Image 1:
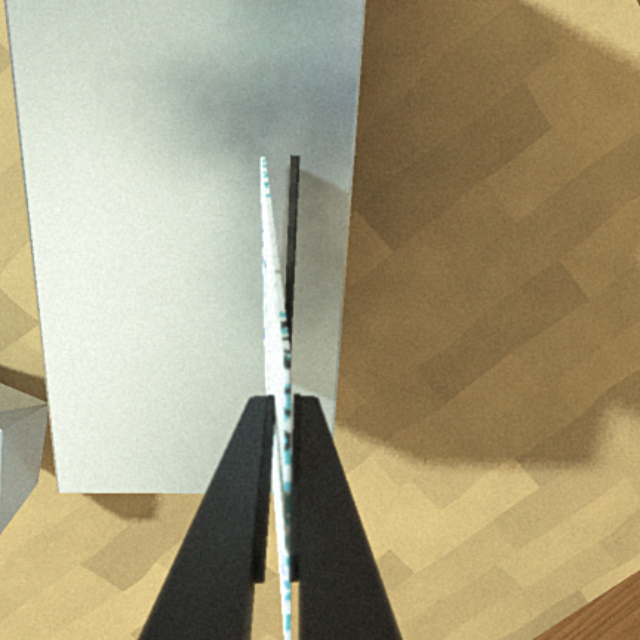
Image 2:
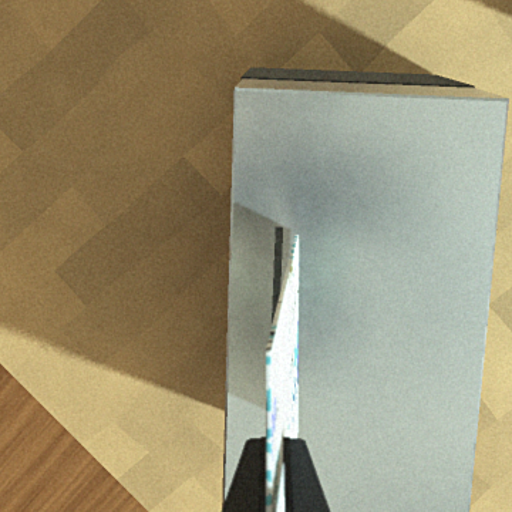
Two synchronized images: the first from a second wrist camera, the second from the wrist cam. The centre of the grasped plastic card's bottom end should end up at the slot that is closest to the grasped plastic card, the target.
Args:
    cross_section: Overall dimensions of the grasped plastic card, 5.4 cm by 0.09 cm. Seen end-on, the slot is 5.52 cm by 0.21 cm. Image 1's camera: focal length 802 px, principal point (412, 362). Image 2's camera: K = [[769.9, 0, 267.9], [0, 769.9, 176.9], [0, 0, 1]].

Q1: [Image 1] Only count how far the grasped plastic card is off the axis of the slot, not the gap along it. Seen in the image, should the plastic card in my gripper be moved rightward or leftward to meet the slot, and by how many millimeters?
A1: Rightward, 5.7 mm

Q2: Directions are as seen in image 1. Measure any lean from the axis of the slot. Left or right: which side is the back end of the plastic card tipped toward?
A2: Right

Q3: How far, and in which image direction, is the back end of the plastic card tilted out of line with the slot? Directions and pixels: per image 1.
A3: 4° to the right

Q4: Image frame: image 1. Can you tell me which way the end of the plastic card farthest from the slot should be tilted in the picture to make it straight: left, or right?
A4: Left

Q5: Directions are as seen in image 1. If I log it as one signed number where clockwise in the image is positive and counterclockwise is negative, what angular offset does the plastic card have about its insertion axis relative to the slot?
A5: -2°

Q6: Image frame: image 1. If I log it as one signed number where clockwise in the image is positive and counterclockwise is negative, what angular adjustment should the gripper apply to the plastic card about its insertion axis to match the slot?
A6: 2°

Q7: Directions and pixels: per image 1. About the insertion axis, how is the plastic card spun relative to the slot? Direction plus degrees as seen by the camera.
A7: CCW 2°

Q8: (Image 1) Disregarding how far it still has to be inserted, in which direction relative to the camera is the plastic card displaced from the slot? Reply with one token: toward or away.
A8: toward

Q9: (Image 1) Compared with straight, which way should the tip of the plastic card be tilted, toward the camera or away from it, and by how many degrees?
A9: Away from the camera, 3°
